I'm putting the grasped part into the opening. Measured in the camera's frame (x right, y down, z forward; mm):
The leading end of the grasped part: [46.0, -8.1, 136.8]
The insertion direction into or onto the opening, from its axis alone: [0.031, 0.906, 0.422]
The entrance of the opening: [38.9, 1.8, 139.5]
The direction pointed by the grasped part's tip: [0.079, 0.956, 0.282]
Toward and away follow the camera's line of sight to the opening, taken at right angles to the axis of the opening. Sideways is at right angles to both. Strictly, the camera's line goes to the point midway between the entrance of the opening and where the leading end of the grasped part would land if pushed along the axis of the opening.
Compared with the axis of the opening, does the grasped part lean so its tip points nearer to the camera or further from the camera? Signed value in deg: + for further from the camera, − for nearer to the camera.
-7

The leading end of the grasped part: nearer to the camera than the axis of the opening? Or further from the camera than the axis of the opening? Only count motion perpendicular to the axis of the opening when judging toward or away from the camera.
further

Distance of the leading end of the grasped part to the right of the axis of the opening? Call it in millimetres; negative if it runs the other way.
6.5

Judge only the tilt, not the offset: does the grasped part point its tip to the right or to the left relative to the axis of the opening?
right
